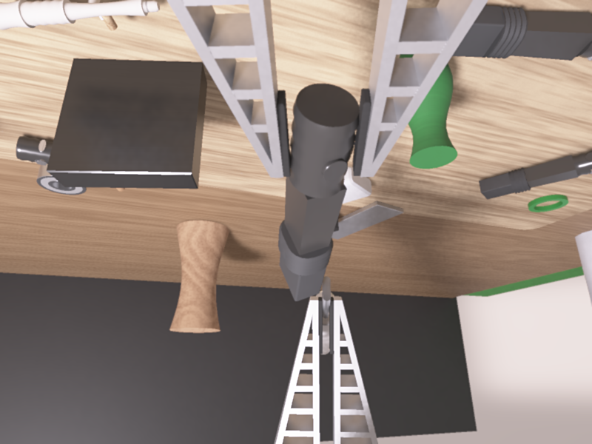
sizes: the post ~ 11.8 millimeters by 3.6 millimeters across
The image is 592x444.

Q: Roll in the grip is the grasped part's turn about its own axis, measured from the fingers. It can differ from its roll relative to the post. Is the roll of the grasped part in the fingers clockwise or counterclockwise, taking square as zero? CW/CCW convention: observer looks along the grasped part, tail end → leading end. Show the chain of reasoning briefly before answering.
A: Across its leading end, its midline runs from (286,282) to (311,274)
Square in the fingers, that would run from (285,277) to (312,279)
So it's rolled about 23° counterclockwise
So: Counterclockwise
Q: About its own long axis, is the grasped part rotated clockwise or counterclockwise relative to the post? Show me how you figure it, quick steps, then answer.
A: Across its leading end, its midline runs from (286,282) to (311,274)
Matched to the post, that would run from (285,277) to (312,279)
So it's rolled about 23° counterclockwise
So: Counterclockwise
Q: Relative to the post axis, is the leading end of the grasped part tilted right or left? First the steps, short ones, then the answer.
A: Leading end at (299,278)
50 mm back along its center line: (309,213)
If it were straight, that would be at (293,230)
The difference has a component of 16.3 px right
At about 2.81 px/mm, that's 16.3 / 2.81 = 5.8 mm
Its tail end leans asin(5.8 / 50) = 7° that way, so its leading end points left
So: Left
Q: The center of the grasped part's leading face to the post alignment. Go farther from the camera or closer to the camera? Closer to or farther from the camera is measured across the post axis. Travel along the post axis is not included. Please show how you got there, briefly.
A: Leading end at (299,278), post at (326,288)
Gap along the axis ≈ 1.8 mm
Pushed straight on, it lands at (299,279)
Its miss has a component of 9.3 px farther from the camera
Scale that way ≈ 2.07 px/mm
Offset = 9.3 / 2.07 = 4.5 mm
So: Closer
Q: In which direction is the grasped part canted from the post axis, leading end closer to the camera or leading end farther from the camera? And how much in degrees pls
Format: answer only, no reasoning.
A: Closer, 8°
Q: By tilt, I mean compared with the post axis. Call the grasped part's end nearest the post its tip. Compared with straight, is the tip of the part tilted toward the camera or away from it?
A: The tip is tilted 8° toward the camera.
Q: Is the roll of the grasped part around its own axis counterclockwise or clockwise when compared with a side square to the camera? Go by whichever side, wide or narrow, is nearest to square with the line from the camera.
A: Counterclockwise
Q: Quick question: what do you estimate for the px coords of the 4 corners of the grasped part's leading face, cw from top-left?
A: (278,264), (302,256), (320,293), (295,302)
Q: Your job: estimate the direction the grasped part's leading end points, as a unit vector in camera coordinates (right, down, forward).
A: [-0.07, 0.58, 0.81]
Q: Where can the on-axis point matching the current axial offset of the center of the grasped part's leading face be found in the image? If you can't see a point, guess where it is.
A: (326,287)
